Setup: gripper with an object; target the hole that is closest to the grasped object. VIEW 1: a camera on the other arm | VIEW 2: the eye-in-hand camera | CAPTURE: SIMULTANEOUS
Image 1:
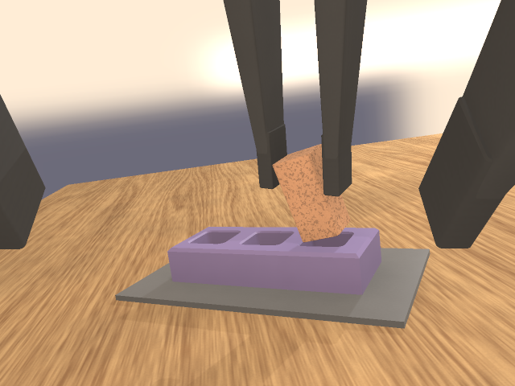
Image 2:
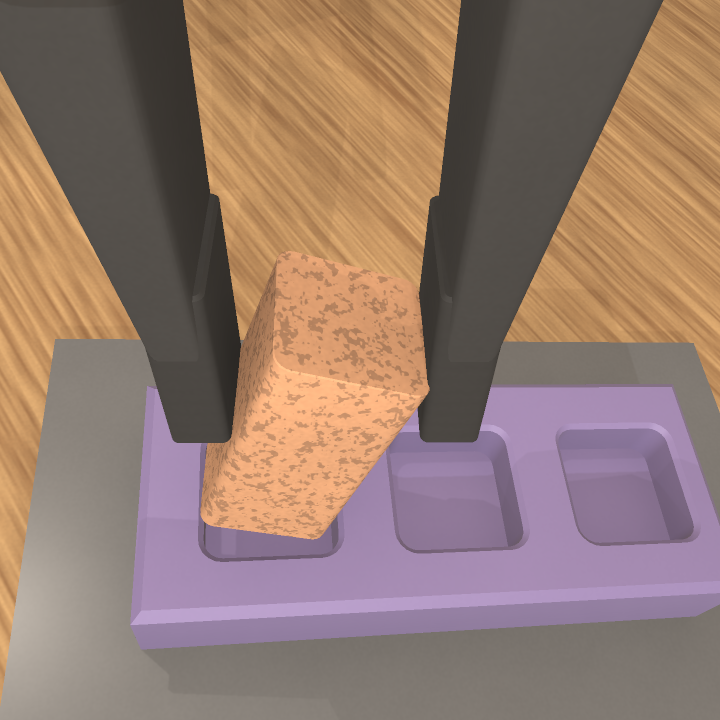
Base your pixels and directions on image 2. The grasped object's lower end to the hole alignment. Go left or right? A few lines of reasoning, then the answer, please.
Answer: Tip at (265, 476), hole at (271, 490)
Gap along the axis ≈ 4.7 mm
Pushed straight in, it lands at (264, 486)
Its miss has a component of 6.7 px left
Scale that way ≈ 5.32 px/mm
Offset = 6.7 / 5.32 = 1.3 mm
Answer: right
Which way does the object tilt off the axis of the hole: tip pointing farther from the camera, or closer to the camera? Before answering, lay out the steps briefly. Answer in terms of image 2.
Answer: Tip at (265, 476)
30 mm back along its center line: (317, 383)
If it were straight, that would be at (273, 396)
The difference has a component of 21.0 px farther from the camera
At about 5.63 px/mm, that's 21.0 / 5.63 = 3.7 mm
Its back end leans asin(3.7 / 30) = 7° that way, so its tip points closer to the camera
Answer: closer
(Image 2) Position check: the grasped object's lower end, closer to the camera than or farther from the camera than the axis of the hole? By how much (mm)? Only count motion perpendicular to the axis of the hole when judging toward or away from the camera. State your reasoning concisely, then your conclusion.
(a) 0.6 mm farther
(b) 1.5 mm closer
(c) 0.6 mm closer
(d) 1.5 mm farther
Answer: Image 2: tip at (265, 476), hole at (271, 490)
Image 1: tip at (326, 231), hole at (326, 238)
Let g be the gap along the axis, d the offset away from image 2's camera, and s the offset to the right in image 2
s ≈ -1.3 mm
In image 2 it looks 2.4 mm out along the axis: 0.38 g + 0.92 d + 0.01 s = 2.4
In image 1 it looks 4.2 mm out along the axis: 0.95 g - 0.27 d + 0.13 s = 4.2
Solving: g = 4.8 mm, d = 0.6 mm
Answer: a
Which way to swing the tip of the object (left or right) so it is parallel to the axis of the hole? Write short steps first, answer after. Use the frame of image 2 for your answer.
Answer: Tip at (265, 476)
30 mm back along its center line: (317, 383)
If it were straight, that would be at (273, 396)
The difference has a component of 43.0 px right
At about 6.51 px/mm, that's 43.0 / 6.51 = 6.6 mm
Its back end leans asin(6.6 / 30) = 13° that way, so its tip points left
Answer: right
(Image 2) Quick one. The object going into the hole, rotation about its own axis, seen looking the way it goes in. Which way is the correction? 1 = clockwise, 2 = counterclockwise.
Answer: 2
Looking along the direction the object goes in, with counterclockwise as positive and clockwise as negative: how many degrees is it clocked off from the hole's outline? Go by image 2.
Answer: -5°
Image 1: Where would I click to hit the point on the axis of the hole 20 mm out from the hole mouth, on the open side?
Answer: (322, 203)
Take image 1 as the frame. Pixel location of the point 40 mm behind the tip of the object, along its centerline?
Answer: (301, 163)
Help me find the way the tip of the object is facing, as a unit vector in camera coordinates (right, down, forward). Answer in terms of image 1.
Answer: [0.37, 0.91, 0.17]
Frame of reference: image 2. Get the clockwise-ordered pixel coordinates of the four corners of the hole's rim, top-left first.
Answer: (205, 432), (331, 430), (340, 551), (203, 557)
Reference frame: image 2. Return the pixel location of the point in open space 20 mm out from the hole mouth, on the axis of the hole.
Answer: (276, 443)
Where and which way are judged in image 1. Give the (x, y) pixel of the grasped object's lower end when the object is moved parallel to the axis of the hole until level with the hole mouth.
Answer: (327, 239)
